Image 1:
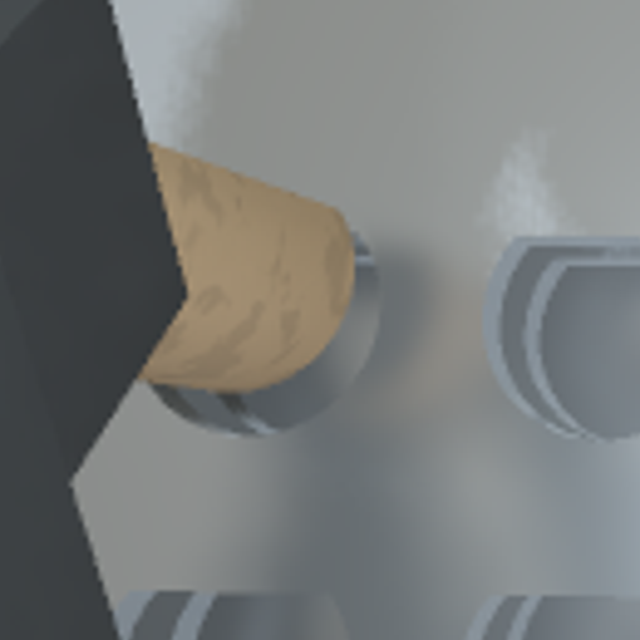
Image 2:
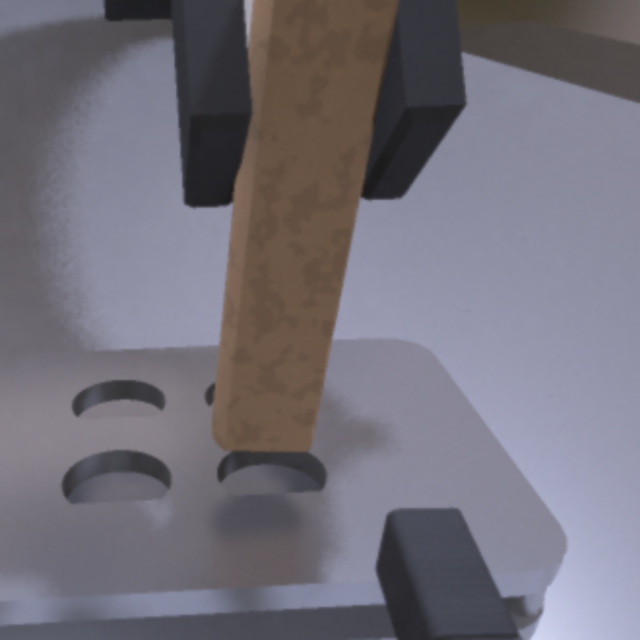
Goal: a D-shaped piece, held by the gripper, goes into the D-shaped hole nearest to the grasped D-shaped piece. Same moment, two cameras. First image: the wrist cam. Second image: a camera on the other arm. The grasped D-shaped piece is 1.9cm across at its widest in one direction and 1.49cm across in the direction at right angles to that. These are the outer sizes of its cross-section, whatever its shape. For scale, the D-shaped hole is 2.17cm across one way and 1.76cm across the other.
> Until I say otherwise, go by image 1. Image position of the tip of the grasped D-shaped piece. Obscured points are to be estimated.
(246, 276)

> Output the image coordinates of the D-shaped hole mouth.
(256, 310)

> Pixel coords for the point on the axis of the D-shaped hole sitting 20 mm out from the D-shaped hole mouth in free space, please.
(155, 282)

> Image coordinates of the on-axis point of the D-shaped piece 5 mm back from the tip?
(217, 269)

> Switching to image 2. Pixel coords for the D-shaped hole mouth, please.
(271, 472)

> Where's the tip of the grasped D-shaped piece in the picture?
(261, 437)

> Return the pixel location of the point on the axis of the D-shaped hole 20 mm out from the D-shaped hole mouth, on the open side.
(277, 383)

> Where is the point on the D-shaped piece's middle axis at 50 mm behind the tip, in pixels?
(302, 151)

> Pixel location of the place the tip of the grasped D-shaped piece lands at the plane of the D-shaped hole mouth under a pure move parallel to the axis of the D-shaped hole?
(259, 478)

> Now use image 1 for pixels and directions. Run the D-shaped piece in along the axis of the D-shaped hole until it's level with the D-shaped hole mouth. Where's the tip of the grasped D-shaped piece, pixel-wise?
(289, 290)

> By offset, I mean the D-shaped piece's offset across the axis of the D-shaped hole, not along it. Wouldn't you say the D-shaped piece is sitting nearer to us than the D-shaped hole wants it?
Yes

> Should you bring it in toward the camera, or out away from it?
Out away from it

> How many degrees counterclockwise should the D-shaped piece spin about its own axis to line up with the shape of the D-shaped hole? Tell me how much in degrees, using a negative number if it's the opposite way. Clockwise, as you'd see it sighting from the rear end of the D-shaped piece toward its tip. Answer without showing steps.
-1
